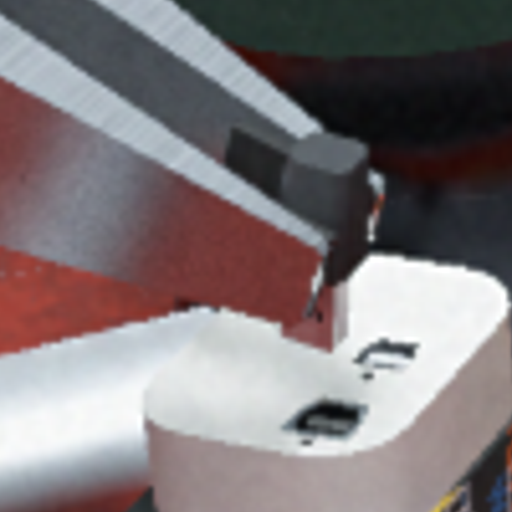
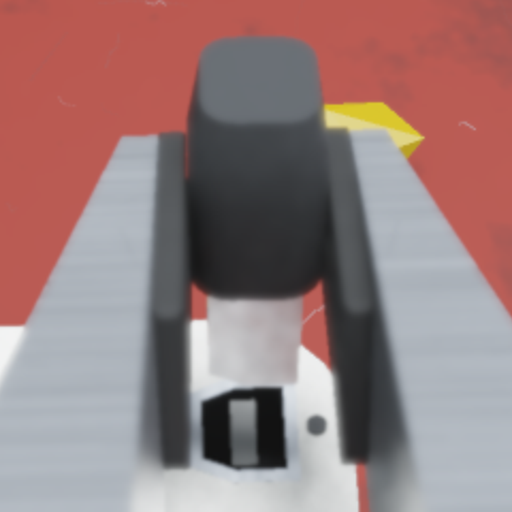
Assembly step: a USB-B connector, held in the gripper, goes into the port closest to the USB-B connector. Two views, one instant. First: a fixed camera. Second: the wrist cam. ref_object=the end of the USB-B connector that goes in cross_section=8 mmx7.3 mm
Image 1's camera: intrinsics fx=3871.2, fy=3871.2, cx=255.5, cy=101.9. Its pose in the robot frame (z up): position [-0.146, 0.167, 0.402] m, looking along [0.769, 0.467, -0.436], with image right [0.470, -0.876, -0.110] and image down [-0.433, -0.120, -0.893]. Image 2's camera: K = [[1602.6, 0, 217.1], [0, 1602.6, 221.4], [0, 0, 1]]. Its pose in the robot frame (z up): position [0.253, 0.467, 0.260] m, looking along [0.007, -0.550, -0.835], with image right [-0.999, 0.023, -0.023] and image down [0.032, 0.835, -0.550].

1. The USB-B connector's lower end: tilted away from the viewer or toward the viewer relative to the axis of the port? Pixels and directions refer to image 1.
Away

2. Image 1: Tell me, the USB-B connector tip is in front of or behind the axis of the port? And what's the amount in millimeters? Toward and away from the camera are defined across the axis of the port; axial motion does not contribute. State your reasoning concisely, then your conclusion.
Image 1: lower end at [318, 333], port at [329, 418]
Image 2: lower end at [251, 348], port at [243, 428]
Let g be the gap along the axis, d the offset away from image 1's camera, and s the offset to the right in image 1
s ≈ -0.1 mm
In image 1 it looks 11.8 mm out along the axis: 0.86 g + 0.51 d = 11.8
In image 2 it looks 0.8 mm across the axis (right is positive): -0.85 d - 0.52 s = 0.8
Solving: g = 14.2 mm, d = -0.9 mm
Final answer: 0.9 mm in front

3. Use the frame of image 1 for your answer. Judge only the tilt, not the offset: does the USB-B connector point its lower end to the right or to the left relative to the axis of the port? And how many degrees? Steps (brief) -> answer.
Lower end at [318, 333]
20 mm back along its center line: [325, 212]
If it were straight, that would be at [302, 204]
The difference has a component of 21.1 px to the right
At about 7.45 px/mm, that's 21.1 / 7.45 = 2.8 mm
Its top leans asin(2.8 / 20) = 8° that way, so its lower end points to the left
Final answer: 8° left

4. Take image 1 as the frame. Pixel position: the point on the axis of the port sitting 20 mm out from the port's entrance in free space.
[314, 293]

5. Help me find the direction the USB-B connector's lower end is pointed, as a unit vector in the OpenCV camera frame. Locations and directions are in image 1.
[-0.04, 0.84, 0.54]

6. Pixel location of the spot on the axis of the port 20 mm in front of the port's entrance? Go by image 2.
[241, 317]

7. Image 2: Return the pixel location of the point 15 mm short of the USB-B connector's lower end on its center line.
[255, 223]

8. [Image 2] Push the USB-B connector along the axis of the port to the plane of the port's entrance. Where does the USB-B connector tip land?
[252, 424]

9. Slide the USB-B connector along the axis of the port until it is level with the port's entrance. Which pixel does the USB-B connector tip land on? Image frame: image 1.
[328, 422]

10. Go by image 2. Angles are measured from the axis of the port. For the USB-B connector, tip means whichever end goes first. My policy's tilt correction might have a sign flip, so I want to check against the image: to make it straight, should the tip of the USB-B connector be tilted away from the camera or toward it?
The tip should be tilted away from the camera.

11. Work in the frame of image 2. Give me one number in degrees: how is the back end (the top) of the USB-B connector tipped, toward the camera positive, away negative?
-11°
